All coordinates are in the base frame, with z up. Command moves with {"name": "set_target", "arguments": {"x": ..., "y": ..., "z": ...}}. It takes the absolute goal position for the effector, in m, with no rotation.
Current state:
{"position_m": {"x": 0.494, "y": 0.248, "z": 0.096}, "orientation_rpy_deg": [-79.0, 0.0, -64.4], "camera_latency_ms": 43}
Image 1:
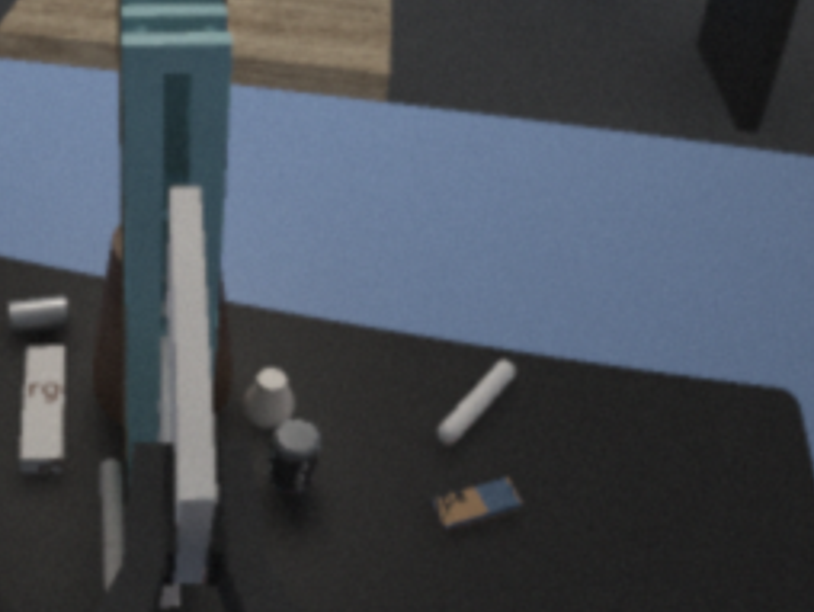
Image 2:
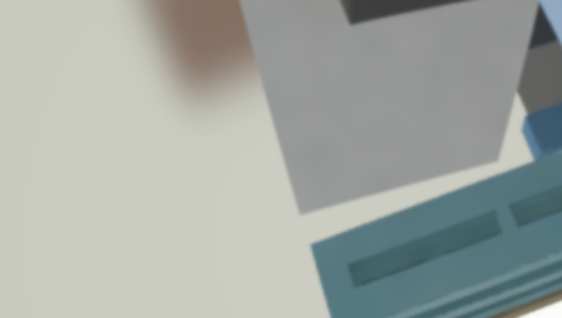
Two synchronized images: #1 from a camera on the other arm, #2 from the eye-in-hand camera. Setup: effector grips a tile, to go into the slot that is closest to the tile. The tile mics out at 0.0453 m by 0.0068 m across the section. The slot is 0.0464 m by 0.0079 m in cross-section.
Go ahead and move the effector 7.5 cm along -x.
{"name": "set_target", "arguments": {"x": 0.419, "y": 0.248, "z": 0.096}}

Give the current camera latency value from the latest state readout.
43 ms
